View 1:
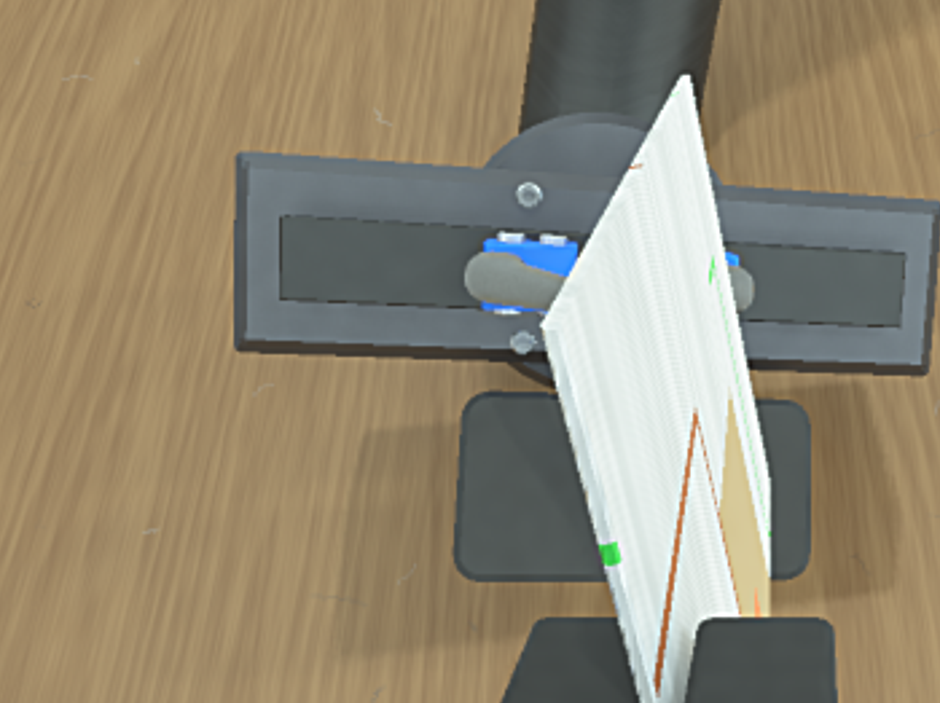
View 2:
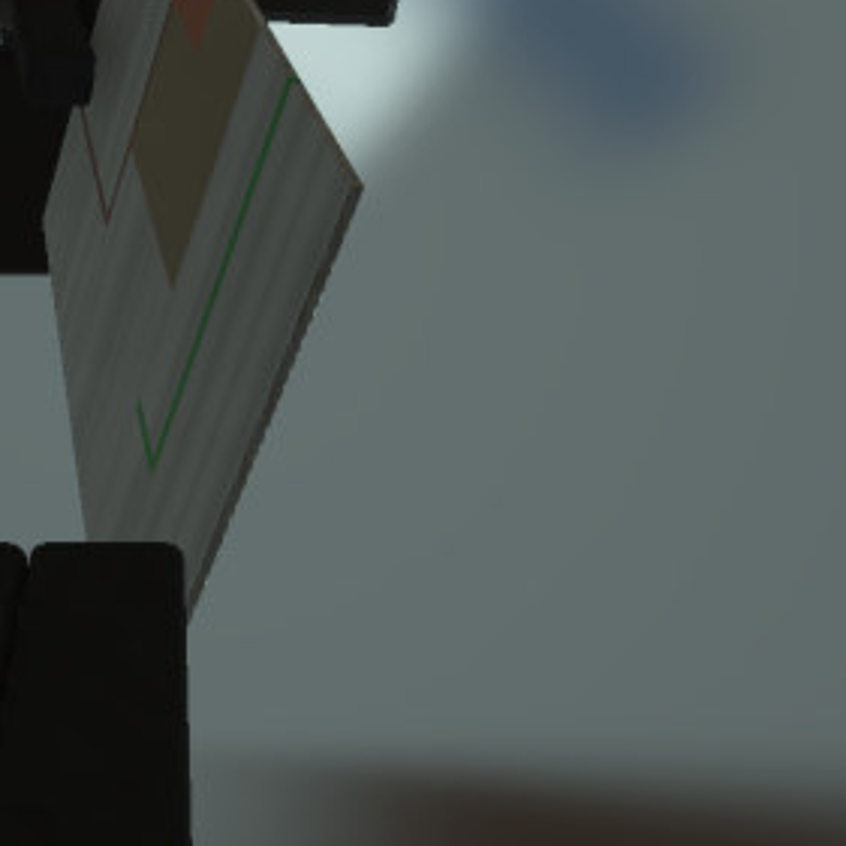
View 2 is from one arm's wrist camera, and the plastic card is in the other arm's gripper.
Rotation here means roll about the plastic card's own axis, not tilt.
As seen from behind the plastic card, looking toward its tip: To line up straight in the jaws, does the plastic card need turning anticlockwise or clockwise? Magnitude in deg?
9° clockwise
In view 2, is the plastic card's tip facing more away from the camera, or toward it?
toward
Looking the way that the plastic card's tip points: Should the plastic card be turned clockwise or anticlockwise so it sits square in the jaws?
clockwise
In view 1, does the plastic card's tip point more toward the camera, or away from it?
away
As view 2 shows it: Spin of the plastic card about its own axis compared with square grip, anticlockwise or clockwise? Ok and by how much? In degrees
9° clockwise
